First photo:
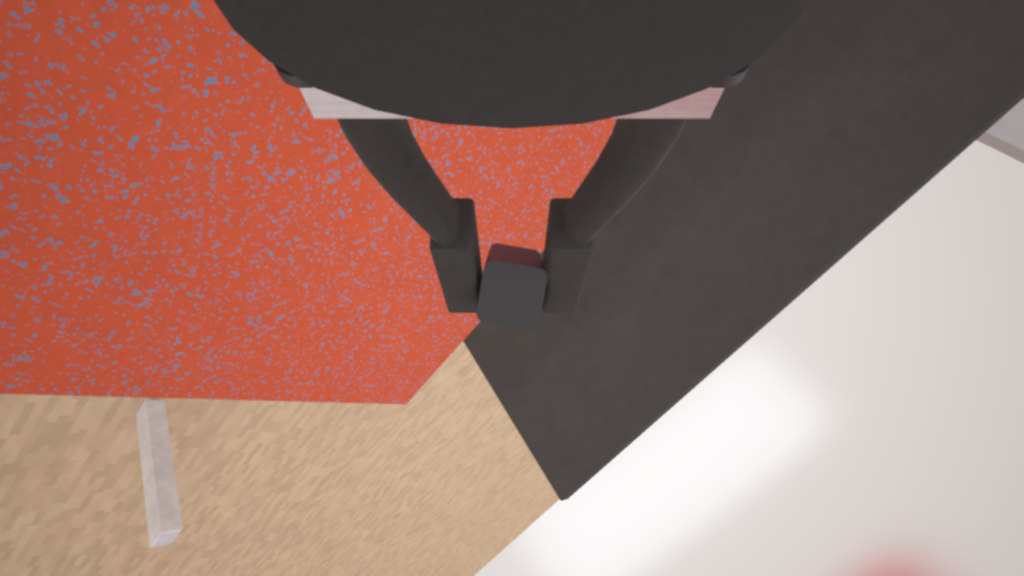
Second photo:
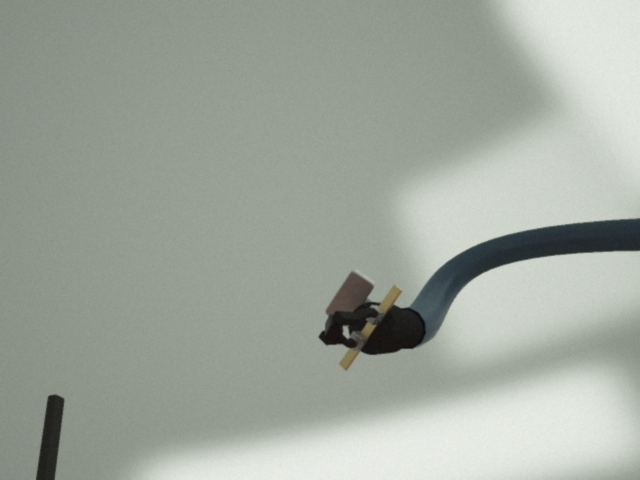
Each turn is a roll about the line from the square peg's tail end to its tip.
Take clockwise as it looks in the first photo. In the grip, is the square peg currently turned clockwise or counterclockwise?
clockwise

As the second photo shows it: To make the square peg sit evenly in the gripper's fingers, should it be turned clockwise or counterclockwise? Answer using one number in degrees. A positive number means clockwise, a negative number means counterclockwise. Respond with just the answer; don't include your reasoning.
+9.7

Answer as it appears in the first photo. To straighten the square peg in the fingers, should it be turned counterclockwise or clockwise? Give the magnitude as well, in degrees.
counterclockwise, 9.7°
